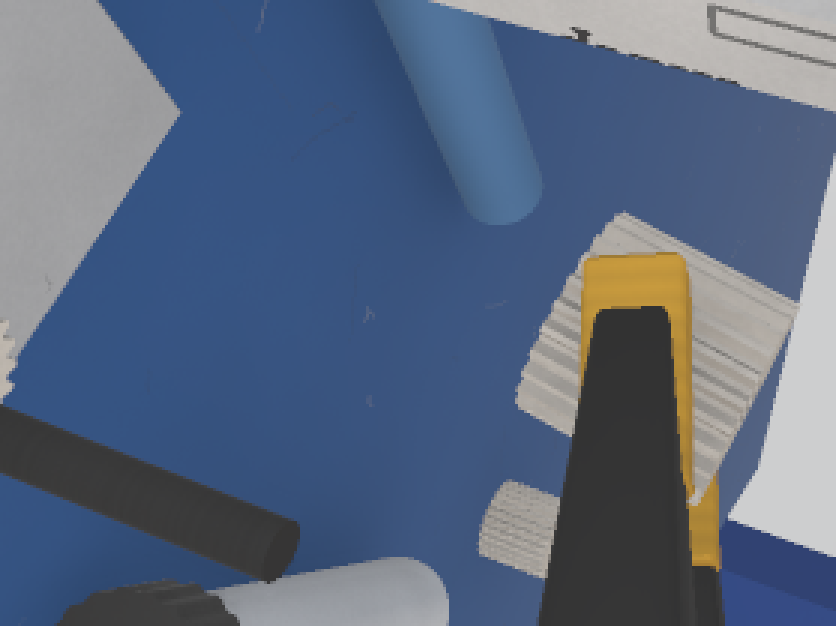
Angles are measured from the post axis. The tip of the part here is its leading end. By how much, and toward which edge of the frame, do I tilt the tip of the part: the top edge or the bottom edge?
9.1° toward the bottom edge
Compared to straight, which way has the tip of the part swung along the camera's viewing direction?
Toward the camera
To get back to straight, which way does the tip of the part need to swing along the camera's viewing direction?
Away from the camera
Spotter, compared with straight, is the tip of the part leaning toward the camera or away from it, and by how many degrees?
Toward the camera, 8.4°
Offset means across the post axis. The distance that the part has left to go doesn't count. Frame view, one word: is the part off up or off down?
up
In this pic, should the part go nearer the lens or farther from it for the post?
Nearer
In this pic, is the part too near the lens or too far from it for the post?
Too far
